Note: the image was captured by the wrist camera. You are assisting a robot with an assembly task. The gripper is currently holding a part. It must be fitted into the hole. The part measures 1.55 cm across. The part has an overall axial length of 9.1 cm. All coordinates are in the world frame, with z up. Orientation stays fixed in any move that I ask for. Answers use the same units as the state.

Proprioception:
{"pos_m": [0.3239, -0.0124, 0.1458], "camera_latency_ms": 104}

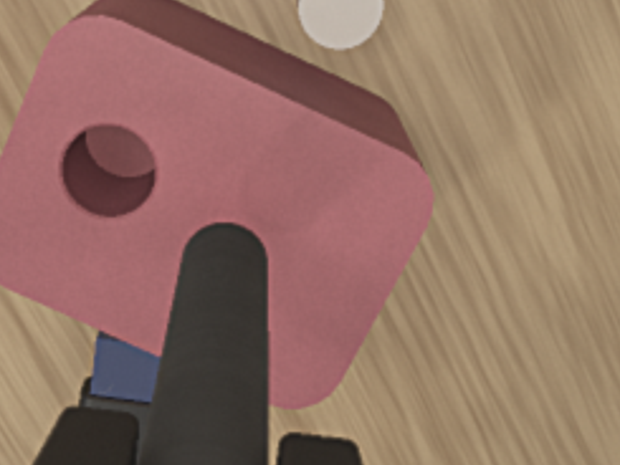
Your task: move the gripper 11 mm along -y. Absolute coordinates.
[0.3239, -0.0234, 0.1458]
